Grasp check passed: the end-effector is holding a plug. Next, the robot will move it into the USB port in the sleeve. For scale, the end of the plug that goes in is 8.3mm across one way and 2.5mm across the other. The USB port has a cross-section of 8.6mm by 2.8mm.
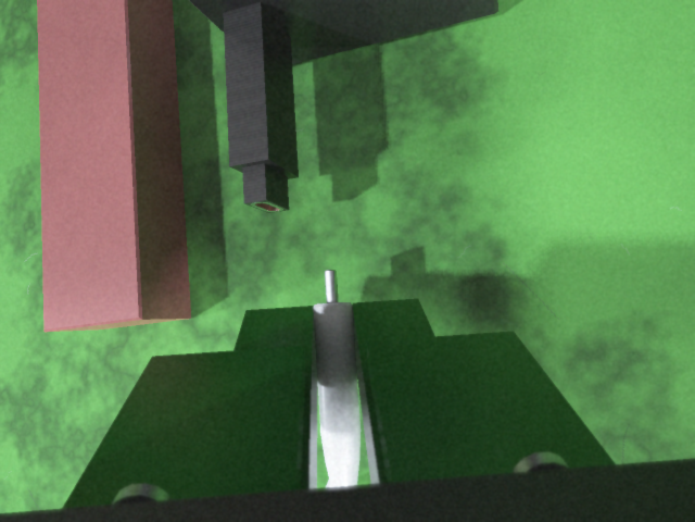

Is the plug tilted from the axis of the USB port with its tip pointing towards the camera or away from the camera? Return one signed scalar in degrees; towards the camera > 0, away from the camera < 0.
0
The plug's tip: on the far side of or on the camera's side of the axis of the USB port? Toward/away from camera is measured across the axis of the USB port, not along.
camera's side
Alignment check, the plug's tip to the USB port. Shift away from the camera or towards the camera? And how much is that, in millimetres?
3.5 mm away
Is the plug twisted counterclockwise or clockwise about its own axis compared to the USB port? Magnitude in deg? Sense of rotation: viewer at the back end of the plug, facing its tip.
21 deg clockwise
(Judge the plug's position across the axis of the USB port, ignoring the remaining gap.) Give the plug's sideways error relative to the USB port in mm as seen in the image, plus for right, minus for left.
+13.0 mm
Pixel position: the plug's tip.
x=330, y=271
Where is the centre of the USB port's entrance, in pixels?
x=267, y=207
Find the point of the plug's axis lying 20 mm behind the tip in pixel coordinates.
x=336, y=365
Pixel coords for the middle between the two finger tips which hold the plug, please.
x=334, y=330
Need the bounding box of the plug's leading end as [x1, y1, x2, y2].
[324, 269, 336, 273]
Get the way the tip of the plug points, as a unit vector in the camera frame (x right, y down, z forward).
[-0.07, -0.99, 0.12]
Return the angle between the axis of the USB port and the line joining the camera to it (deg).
76
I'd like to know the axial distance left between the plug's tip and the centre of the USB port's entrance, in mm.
15.7
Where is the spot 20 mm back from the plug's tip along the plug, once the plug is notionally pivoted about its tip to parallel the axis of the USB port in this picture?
x=336, y=365
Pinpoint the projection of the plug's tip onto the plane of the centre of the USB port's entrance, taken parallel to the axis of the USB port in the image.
x=326, y=200
